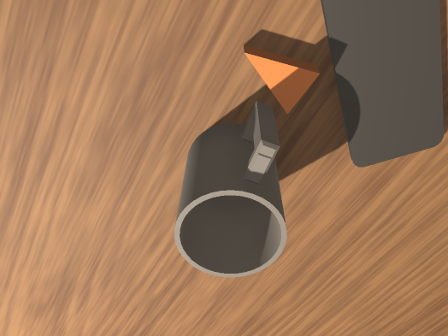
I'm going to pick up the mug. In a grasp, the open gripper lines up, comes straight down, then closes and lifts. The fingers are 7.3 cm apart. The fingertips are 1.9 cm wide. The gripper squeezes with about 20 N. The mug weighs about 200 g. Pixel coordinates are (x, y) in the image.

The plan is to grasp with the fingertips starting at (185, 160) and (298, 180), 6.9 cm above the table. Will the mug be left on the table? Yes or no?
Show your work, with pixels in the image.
Way in: clear.
The fingers overlap it by 2.5 cm from their tips.
Width at the pads: 3.5 cm
Once gripped, the pads press on it head-on.
Weight: about 200 g
Center of mass: (233, 185), 2.7 cm horizontally from the middle of where it's gripped
The pads can hold that.
Answer: No
